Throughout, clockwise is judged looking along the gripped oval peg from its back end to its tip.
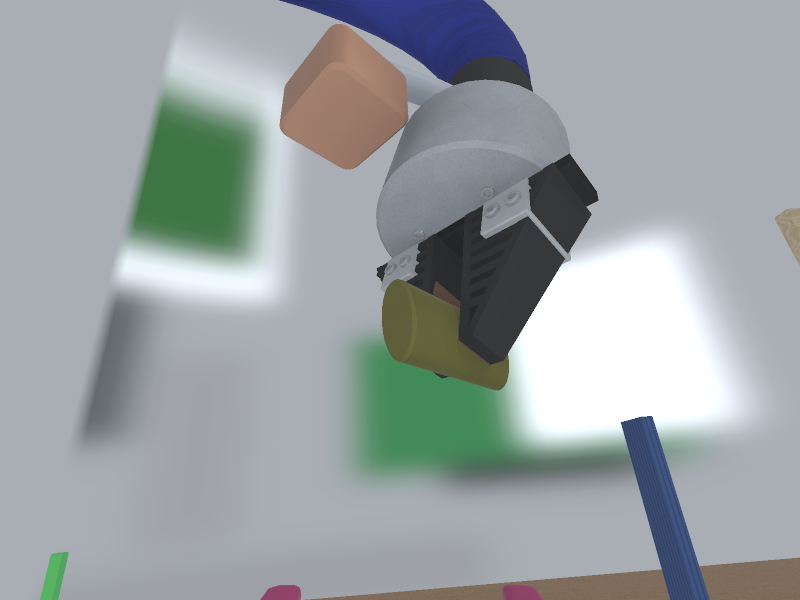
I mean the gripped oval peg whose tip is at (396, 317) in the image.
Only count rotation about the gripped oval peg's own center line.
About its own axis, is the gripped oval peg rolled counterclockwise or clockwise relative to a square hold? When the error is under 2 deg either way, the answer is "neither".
Clockwise
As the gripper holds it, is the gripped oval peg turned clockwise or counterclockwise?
Clockwise
